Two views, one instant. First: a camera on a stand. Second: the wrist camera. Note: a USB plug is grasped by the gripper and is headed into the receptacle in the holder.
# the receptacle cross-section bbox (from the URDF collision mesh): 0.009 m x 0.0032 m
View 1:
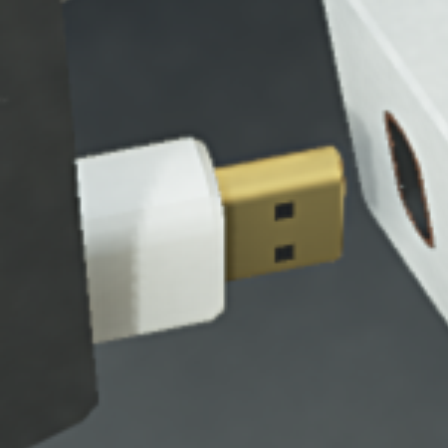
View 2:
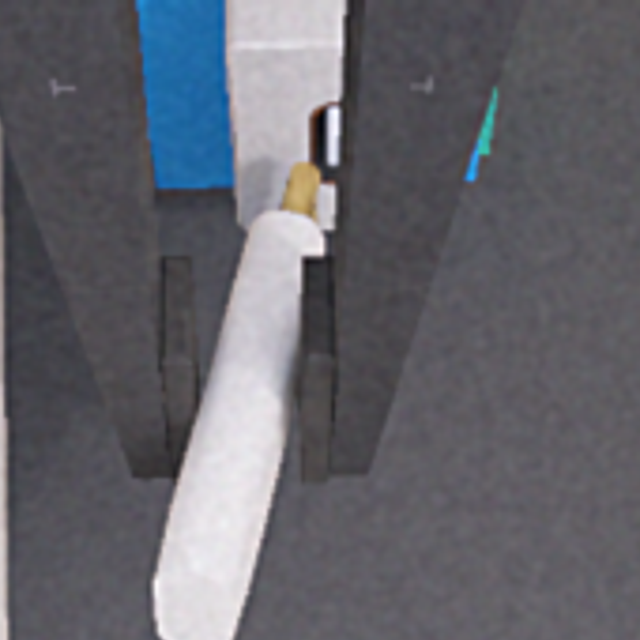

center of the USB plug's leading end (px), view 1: (338, 202)
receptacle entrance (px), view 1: (409, 179)
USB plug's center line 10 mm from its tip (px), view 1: (156, 238)
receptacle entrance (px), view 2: (333, 145)
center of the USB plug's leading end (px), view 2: (304, 199)
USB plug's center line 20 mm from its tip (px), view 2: (254, 384)
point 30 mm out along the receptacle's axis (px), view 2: (345, 467)
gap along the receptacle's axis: 3.3 mm
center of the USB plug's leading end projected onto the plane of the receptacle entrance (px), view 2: (303, 166)
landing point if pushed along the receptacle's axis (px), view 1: (392, 175)
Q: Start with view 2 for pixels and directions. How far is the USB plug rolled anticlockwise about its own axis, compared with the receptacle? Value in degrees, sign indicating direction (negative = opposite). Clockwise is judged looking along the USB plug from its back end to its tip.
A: -2
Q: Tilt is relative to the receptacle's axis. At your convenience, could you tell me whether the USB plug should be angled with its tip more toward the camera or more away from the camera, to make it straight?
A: Toward
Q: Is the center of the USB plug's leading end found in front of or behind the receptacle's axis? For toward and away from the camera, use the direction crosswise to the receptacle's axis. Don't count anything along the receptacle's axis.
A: behind
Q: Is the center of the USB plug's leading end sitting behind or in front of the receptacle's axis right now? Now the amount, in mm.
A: 2.4 mm behind
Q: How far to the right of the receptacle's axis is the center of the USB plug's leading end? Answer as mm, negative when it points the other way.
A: -2.6
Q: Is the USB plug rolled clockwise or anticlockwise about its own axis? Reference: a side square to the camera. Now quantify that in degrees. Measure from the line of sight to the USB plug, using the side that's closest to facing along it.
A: 10 degrees anticlockwise
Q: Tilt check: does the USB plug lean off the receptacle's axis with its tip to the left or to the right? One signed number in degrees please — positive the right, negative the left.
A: +13
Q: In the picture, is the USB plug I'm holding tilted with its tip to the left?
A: No
